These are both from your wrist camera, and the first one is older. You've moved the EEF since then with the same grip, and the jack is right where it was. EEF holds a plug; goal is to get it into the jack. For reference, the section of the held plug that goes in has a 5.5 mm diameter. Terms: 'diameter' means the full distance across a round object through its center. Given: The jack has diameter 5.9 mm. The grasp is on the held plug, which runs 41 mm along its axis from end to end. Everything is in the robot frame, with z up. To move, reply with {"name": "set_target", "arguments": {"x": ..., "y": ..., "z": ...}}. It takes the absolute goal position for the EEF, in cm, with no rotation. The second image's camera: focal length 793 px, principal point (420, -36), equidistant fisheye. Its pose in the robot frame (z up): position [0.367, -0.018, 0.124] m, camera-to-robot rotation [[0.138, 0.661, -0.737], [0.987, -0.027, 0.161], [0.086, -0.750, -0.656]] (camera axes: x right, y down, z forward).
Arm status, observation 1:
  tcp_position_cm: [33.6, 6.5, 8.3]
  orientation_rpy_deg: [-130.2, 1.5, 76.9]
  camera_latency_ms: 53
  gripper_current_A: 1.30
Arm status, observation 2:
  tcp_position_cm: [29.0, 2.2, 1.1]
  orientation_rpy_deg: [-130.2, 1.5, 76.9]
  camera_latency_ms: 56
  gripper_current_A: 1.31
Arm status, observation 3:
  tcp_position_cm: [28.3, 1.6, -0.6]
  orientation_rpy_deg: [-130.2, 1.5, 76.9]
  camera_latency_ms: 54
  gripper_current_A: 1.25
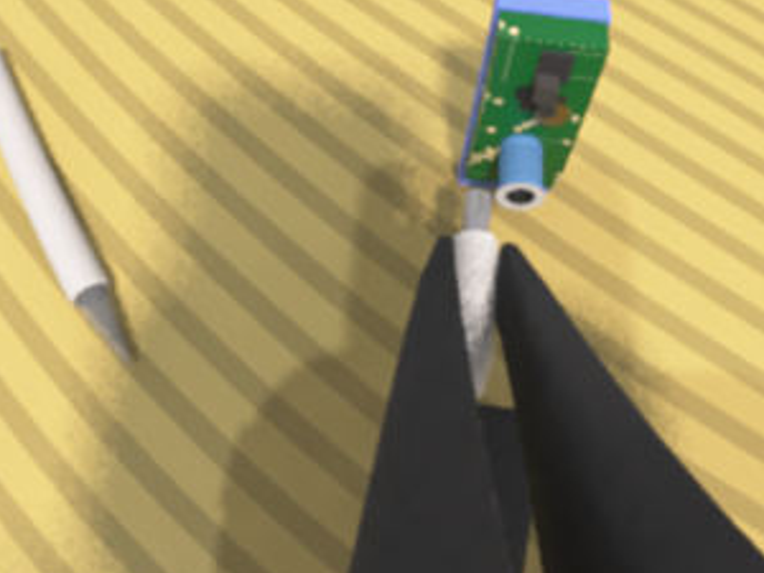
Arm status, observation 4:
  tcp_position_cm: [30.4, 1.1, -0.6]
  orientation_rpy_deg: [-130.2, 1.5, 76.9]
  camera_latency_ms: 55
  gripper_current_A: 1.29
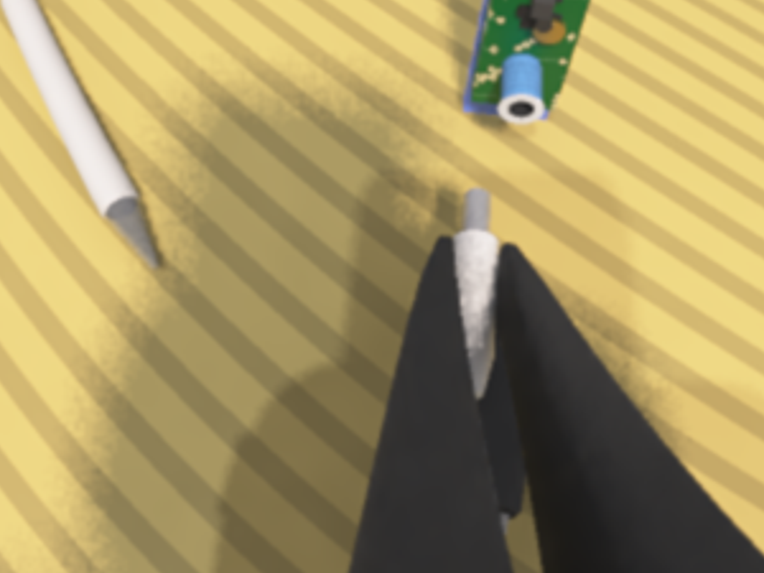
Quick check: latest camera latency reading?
55 ms

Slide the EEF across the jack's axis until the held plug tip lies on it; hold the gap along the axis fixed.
{"name": "set_target", "arguments": {"x": 30.6, "y": 1.9, "z": -0.6}}
